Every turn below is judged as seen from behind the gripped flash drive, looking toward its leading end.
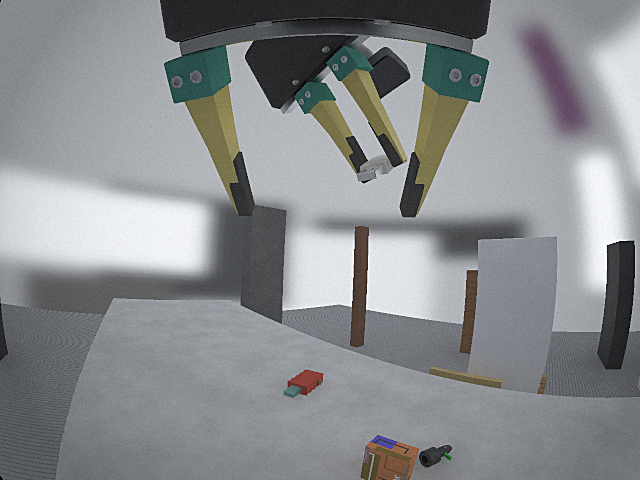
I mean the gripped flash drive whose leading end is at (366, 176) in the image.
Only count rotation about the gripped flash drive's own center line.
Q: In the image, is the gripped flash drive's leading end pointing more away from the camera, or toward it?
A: toward
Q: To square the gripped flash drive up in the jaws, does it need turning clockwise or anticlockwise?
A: clockwise
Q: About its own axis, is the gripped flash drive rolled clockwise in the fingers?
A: no
